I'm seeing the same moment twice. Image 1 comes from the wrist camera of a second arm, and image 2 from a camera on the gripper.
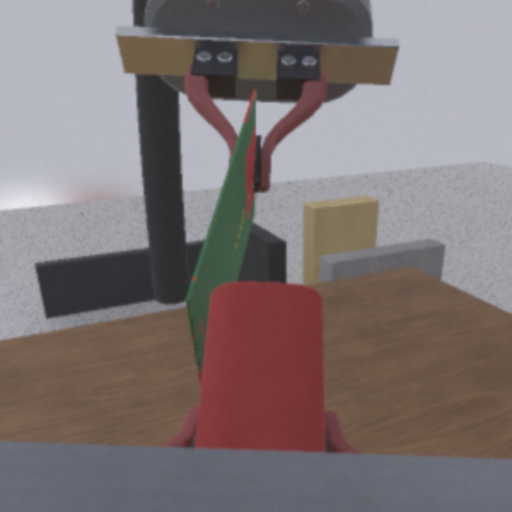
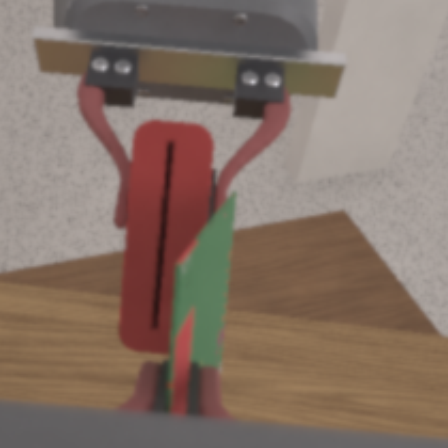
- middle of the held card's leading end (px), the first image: (196, 359)
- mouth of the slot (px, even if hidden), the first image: (268, 358)
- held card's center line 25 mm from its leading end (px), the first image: (217, 288)
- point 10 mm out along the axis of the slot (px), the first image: (270, 323)
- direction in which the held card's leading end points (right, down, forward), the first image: [-0.17, 0.81, -0.56]
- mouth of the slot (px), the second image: (162, 237)
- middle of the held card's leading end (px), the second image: (226, 284)
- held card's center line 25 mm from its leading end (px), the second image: (215, 310)
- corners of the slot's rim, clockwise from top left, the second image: (167, 143), (173, 143), (158, 327), (151, 326)
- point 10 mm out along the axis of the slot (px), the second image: (160, 243)
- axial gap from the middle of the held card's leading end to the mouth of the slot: 4.4 mm
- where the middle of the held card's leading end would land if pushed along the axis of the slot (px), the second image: (226, 281)
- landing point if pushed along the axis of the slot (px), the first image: (194, 374)

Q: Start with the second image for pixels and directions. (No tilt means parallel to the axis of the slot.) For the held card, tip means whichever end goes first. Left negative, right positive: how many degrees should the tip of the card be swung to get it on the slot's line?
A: -8°

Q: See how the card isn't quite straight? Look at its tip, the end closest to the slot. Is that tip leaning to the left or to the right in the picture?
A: Right

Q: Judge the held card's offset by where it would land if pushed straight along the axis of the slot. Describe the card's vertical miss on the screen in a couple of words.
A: Too far down

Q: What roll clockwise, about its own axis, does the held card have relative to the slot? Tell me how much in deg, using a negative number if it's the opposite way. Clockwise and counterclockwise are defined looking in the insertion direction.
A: -1

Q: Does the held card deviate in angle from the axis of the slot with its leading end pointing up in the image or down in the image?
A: up

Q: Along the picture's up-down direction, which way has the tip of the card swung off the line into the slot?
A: Upward

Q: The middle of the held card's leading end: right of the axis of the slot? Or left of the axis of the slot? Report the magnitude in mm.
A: 18.7 mm right

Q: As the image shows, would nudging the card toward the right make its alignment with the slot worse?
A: Yes

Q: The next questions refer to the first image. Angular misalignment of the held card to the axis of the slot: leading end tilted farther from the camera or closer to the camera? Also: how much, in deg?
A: 3° closer

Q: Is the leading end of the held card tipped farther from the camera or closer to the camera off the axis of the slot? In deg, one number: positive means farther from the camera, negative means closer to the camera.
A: -3
